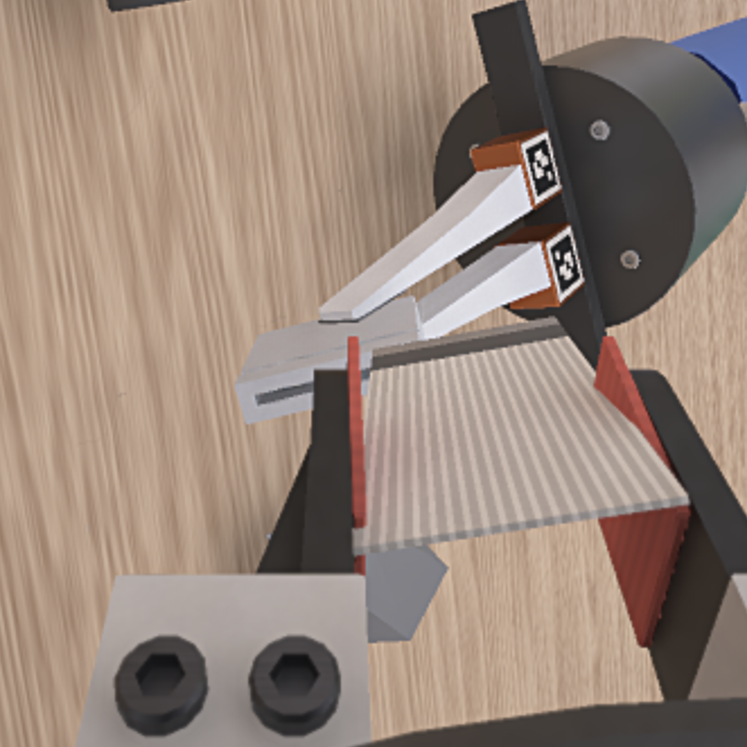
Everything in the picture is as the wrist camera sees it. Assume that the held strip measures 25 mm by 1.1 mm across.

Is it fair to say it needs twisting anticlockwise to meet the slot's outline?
Yes
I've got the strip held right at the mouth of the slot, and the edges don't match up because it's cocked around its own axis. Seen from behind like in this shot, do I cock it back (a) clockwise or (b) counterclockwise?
b
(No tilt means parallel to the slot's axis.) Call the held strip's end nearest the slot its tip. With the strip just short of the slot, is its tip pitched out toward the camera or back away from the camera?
Back away from the camera
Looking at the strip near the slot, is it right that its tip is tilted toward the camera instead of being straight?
No
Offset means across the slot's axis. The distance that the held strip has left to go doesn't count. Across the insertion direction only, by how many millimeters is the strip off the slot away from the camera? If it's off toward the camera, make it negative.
-13.6 mm
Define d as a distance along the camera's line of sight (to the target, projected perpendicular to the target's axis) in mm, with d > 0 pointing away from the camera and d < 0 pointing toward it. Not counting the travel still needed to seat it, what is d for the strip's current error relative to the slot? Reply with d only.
-13.6
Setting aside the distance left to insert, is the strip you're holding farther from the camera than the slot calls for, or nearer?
Nearer
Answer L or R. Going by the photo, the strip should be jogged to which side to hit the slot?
L
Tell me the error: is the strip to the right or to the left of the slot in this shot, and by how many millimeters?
To the right, 19.6 millimeters
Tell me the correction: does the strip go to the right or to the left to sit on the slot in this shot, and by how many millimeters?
To the left, 19.6 millimeters
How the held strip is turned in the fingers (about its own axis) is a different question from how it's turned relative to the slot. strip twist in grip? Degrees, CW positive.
-12°
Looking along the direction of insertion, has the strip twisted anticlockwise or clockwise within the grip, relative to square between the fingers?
anticlockwise
